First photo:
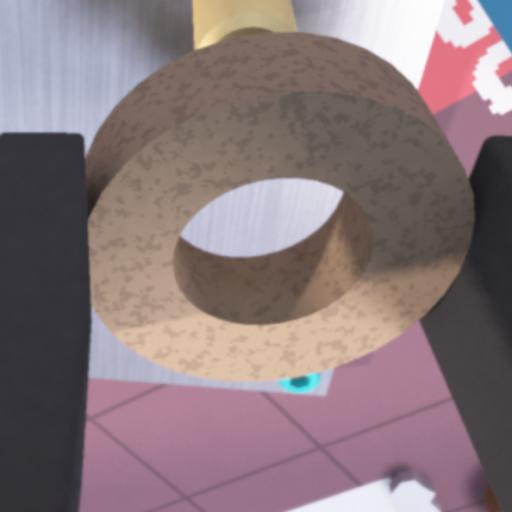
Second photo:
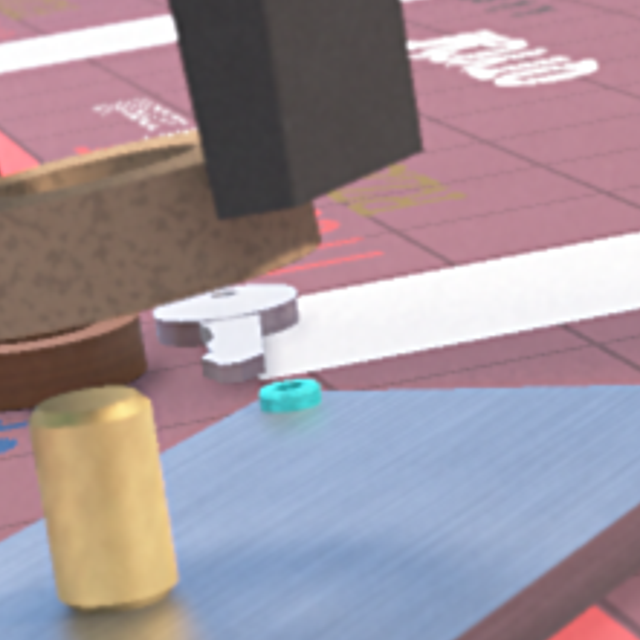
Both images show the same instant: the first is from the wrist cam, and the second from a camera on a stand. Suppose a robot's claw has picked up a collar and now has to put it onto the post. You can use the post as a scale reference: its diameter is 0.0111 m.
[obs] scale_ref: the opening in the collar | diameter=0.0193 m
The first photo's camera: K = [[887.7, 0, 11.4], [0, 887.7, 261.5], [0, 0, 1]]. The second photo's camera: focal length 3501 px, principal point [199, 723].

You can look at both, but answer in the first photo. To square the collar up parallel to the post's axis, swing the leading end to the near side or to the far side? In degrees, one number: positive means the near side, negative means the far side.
-2
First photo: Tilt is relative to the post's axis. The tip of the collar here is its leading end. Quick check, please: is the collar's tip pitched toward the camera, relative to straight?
Yes
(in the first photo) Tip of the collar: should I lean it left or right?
Right.
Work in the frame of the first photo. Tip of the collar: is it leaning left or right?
Left.
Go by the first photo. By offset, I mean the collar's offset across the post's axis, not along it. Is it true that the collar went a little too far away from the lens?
Yes
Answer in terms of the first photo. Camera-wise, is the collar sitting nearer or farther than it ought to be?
farther
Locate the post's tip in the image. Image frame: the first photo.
[248, 65]
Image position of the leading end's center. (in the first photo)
[252, 189]
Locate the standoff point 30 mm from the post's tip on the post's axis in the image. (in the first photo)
[271, 248]
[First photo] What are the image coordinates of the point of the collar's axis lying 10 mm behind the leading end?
[269, 250]
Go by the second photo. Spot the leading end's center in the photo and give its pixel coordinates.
[121, 289]
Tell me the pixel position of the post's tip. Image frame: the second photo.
[87, 400]
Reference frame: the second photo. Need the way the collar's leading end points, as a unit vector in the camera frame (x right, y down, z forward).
[0.23, 0.94, 0.25]
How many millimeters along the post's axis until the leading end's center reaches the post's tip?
7.5 mm
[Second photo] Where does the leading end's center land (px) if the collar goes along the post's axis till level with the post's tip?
[134, 369]
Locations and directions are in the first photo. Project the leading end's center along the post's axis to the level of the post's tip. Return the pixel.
[248, 150]
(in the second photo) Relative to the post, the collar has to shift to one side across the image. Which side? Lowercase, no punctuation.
left
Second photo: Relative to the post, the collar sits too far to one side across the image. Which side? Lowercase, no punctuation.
right
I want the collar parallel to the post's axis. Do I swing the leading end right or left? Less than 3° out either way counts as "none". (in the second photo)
Left
